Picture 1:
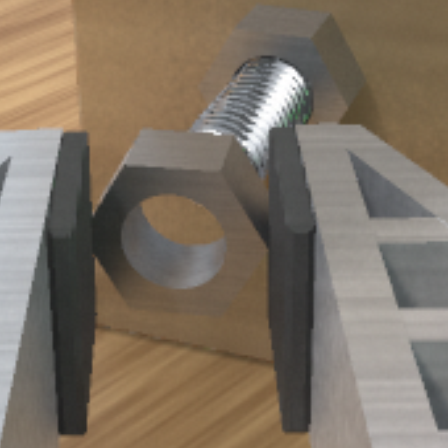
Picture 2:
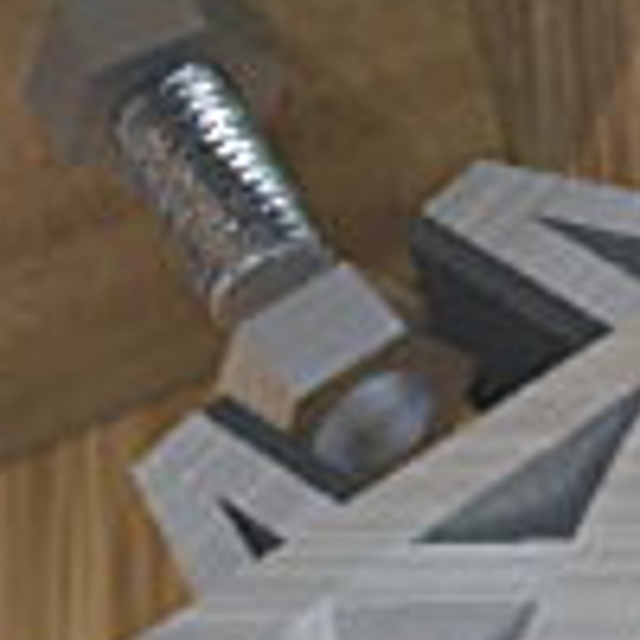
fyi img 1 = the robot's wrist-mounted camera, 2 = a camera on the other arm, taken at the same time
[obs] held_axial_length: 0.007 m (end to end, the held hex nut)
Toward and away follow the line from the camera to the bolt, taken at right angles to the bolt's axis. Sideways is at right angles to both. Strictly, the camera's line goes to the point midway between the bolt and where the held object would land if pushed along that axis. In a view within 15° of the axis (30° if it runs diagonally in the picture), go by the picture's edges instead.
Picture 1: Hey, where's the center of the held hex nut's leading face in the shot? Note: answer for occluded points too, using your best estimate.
(189, 201)
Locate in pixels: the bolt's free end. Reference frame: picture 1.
(212, 173)
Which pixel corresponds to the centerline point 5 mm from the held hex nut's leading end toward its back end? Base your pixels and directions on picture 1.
(177, 231)
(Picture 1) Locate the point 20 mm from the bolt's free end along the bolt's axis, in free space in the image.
(115, 295)
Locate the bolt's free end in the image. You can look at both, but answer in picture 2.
(276, 293)
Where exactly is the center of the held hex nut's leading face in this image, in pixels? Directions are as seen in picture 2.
(310, 354)
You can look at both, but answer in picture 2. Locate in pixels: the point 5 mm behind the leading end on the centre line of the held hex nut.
(357, 406)
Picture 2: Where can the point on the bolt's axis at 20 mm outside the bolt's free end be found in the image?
(411, 537)
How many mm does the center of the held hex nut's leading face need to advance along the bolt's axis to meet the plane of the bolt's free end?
5.2 mm
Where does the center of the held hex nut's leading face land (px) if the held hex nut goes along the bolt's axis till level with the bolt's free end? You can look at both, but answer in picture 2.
(276, 293)
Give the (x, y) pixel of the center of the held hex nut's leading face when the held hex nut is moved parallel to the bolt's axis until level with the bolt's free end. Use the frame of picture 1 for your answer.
(212, 172)
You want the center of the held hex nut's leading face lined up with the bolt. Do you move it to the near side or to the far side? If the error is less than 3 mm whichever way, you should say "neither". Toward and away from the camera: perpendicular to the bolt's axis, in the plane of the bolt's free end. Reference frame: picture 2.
neither
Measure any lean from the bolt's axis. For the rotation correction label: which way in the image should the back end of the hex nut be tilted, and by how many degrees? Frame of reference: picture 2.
Left, 11°
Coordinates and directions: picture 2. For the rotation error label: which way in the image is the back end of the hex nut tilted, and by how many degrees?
Right, 11°
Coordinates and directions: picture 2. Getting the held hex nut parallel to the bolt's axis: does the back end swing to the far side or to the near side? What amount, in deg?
0 deg
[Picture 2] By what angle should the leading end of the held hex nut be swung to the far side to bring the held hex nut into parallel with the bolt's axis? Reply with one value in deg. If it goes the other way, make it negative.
0
